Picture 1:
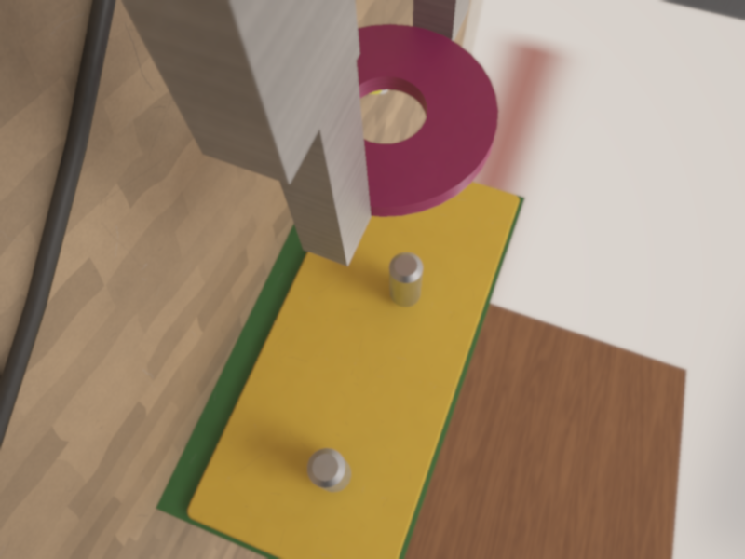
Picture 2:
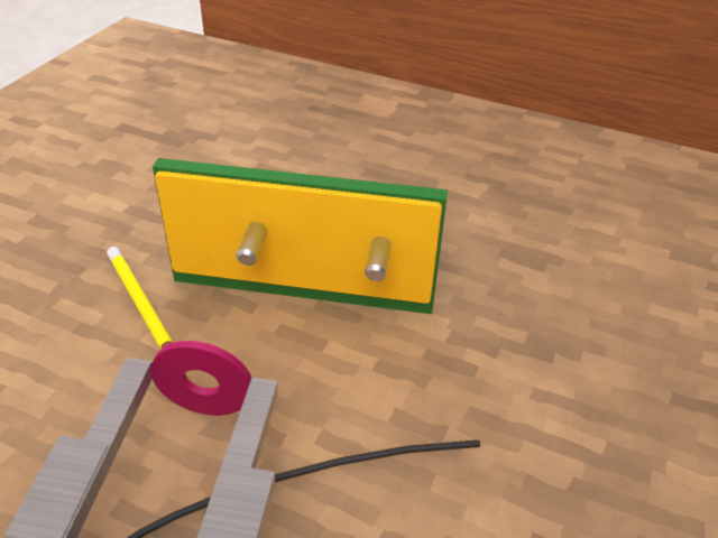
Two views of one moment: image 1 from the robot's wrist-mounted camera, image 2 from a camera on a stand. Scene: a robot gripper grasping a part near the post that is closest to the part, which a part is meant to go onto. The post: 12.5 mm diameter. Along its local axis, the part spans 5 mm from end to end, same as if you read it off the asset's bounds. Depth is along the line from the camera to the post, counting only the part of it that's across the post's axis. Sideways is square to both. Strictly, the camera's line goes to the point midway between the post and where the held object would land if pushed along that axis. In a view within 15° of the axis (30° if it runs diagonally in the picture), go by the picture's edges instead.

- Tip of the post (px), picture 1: (405, 265)
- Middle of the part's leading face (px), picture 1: (386, 122)
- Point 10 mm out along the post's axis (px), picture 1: (406, 254)
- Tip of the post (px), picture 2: (245, 259)
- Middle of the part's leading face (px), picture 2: (203, 375)
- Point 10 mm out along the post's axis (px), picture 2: (240, 270)
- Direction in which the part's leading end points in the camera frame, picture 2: [0.16, -0.66, 0.74]
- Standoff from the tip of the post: 84.4 mm
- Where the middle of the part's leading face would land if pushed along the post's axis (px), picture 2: (248, 266)
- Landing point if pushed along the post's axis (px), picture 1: (391, 264)

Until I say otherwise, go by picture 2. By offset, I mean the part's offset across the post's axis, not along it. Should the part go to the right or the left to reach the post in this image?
The left

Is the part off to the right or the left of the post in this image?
The right

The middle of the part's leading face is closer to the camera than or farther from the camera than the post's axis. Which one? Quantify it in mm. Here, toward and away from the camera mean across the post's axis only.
4.4 mm farther

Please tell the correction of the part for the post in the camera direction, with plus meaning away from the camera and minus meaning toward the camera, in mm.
-4.4 mm

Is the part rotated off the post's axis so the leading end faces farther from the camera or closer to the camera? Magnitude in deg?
0°

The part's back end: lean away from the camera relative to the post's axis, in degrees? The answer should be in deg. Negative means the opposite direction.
0

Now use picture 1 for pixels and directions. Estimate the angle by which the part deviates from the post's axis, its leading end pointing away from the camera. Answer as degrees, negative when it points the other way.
0
